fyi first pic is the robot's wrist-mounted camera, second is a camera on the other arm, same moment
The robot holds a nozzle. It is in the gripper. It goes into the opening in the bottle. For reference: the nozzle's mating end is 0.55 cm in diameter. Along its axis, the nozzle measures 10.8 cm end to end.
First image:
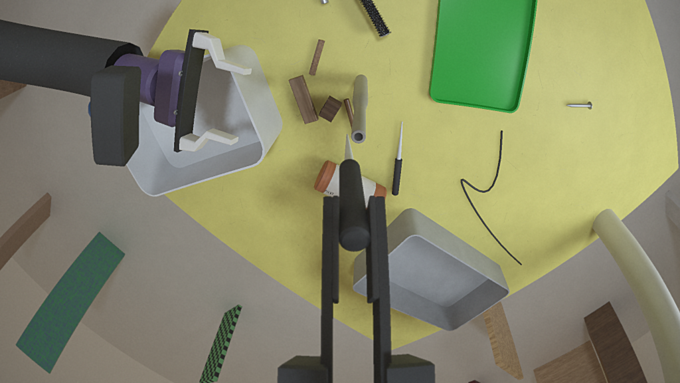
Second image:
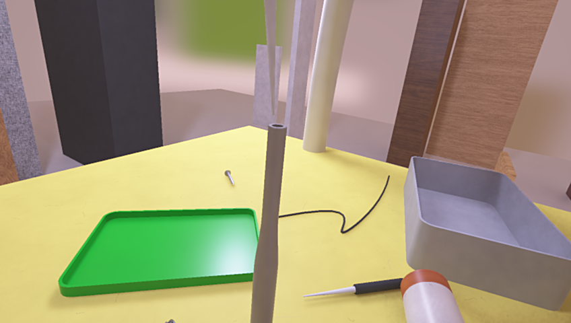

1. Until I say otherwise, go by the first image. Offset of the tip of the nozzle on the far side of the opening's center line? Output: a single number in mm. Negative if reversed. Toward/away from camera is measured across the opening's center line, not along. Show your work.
The first image: tip at (347, 134), opening at (358, 136)
The second image: tip at (273, 115), opening at (277, 125)
Let g be the gap along the axis, d the offset away from the first image's camera, and s the offset to the right in the first image
s ≈ -7.4 mm
In the first image it looks -1.0 mm out along the axis: 0.38 g + 0.92 d + 0.04 s = -1.0
In the second image it looks 4.8 mm out along the axis: 0.97 g + 0.04 d + 0.24 s = 4.8
Solving: g = 6.9 mm, d = -3.6 mm
=> -3.6
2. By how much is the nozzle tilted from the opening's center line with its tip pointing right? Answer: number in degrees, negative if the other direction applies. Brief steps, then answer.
Tip at (347, 134)
50 mm back along its center line: (349, 165)
If it were straight, that would be at (341, 174)
The difference has a component of 7.1 px right
At about 2.1 px/mm, that's 7.1 / 2.1 = 3.4 mm
Its tail end leans asin(3.4 / 50) = 4° that way, so its tip points left
=> -4
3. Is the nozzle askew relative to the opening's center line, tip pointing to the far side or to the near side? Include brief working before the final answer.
Tip at (347, 134)
50 mm back along its center line: (349, 165)
If it were straight, that would be at (341, 174)
The difference has a component of 8.6 px to the near side
At about 1.84 px/mm, that's 8.6 / 1.84 = 4.7 mm
Its tail end leans asin(4.7 / 50) = 5° that way, so its tip points to the far side
=> far side
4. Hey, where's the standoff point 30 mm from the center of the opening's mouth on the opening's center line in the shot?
(357, 157)
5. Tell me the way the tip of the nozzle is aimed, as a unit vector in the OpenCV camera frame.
[0.00, -0.47, 0.88]
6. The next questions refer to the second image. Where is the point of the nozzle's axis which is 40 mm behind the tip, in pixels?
(270, 21)
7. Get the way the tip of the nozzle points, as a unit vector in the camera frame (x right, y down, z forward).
[0.00, 0.95, 0.30]
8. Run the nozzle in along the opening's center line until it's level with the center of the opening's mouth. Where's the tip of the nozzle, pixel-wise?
(272, 129)
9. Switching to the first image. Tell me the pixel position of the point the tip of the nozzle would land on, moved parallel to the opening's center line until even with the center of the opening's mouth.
(347, 130)
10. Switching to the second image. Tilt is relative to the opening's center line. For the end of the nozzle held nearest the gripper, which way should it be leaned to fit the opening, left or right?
right
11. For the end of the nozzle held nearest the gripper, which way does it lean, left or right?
left
